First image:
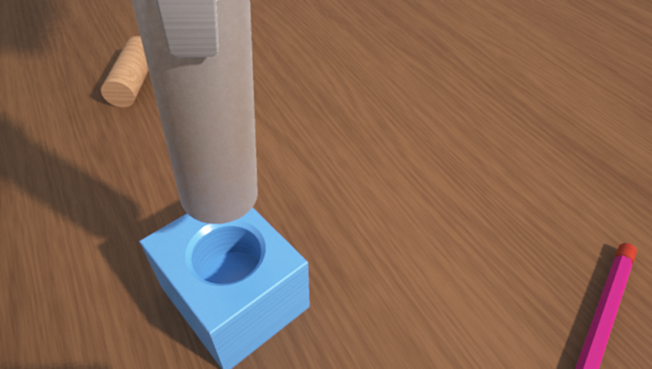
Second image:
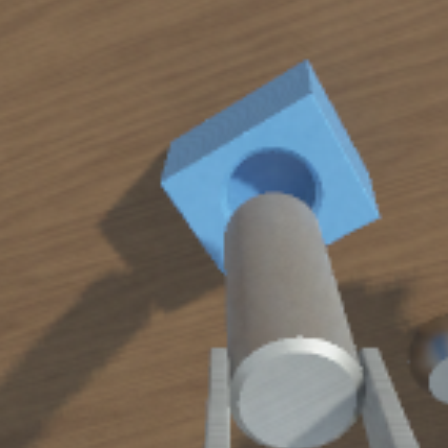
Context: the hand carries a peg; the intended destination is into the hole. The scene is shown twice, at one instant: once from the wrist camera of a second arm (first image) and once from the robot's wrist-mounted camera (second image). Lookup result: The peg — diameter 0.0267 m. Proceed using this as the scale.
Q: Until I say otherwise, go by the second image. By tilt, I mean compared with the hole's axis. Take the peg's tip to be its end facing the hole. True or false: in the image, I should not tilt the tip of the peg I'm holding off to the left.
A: True
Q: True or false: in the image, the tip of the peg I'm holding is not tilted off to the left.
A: False
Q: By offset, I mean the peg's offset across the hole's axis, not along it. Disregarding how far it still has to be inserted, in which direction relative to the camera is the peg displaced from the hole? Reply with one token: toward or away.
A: toward
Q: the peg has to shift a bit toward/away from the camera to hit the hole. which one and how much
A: away, 2.7 mm
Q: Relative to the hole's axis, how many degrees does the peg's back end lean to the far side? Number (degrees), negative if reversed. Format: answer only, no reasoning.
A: -4
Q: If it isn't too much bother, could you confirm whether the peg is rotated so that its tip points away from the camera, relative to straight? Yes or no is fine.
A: Yes
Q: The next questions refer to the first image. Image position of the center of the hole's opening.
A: (225, 250)
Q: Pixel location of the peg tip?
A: (219, 196)
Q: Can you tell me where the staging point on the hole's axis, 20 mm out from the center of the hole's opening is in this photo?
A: (218, 220)
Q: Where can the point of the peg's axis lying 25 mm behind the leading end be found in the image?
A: (213, 147)
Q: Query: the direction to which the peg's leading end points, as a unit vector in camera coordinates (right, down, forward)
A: [-0.10, 0.64, 0.76]
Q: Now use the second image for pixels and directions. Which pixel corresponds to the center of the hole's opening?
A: (271, 196)
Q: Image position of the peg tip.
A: (271, 236)
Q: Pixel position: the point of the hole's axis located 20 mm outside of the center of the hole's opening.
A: (271, 224)
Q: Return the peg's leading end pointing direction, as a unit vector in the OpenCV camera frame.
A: [0.00, -0.54, 0.84]
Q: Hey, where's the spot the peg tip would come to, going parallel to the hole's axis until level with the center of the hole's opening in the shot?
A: (271, 188)
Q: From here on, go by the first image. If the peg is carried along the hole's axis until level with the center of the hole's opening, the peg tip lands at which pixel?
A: (232, 249)
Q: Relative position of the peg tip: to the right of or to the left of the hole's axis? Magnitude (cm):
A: 0.26 cm right
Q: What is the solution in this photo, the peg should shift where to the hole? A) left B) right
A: A
